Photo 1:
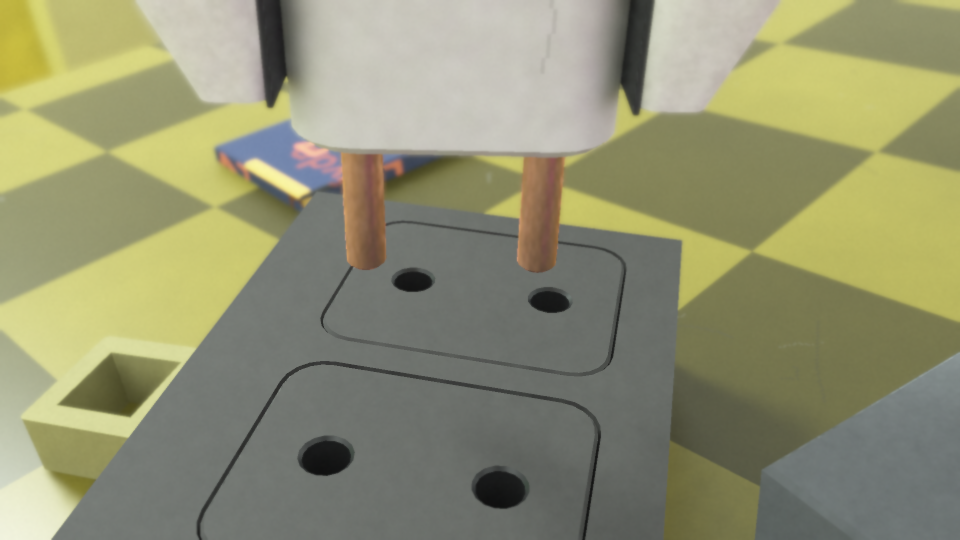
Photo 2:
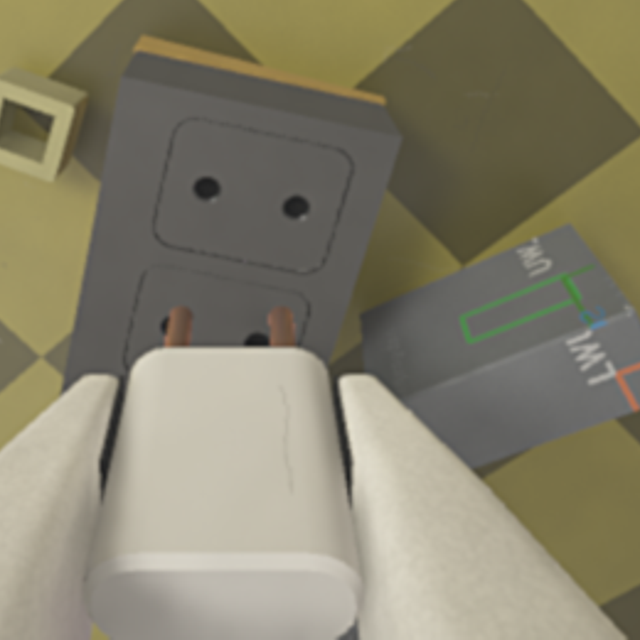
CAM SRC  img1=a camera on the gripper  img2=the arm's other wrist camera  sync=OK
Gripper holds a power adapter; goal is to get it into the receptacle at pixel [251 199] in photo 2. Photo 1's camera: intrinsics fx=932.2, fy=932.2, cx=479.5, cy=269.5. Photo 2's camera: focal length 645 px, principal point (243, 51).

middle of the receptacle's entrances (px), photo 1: (480, 289)
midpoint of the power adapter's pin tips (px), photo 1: (451, 263)
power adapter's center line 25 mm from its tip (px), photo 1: (455, 47)
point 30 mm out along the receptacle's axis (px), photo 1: (488, 80)
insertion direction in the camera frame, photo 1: [-0.03, 0.83, 0.55]
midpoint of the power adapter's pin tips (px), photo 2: (231, 313)
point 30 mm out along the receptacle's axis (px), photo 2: (253, 289)
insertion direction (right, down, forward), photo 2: [0.00, -0.27, 0.96]
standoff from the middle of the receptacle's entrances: 14.9 mm
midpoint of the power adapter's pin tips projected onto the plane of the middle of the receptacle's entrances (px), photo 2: (232, 267)
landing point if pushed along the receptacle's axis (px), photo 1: (450, 366)
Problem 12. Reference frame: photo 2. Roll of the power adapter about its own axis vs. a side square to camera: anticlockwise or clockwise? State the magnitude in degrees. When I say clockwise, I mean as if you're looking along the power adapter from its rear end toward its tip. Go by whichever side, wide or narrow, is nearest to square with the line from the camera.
anticlockwise, 2 degrees
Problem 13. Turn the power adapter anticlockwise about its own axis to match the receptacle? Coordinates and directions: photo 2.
no
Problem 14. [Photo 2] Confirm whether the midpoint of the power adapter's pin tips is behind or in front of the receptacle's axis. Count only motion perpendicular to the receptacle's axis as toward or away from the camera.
behind
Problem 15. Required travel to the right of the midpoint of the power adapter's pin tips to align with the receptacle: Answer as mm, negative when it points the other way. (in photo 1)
3.7
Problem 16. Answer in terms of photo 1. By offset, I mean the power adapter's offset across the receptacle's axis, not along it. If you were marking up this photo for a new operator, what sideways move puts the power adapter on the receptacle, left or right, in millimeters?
Right, 3.7 mm
